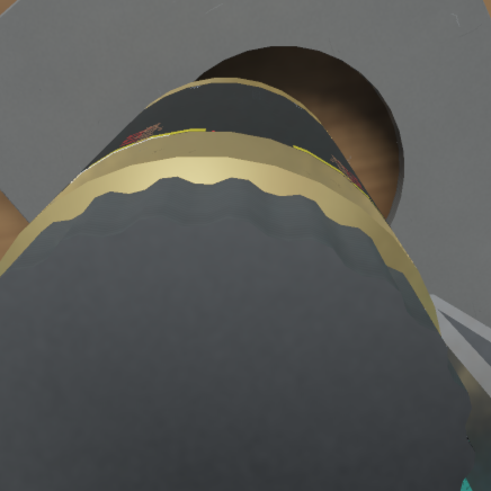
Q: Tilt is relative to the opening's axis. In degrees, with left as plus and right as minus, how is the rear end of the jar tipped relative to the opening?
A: +2.9°

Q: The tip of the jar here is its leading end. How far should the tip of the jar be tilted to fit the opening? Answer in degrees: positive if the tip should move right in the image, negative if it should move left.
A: -2.9°

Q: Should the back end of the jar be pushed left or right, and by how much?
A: Right, 2.9°

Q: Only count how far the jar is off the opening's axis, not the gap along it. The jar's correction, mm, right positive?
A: 12 mm

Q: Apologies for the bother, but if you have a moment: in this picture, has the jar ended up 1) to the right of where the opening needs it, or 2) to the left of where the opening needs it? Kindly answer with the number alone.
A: 2
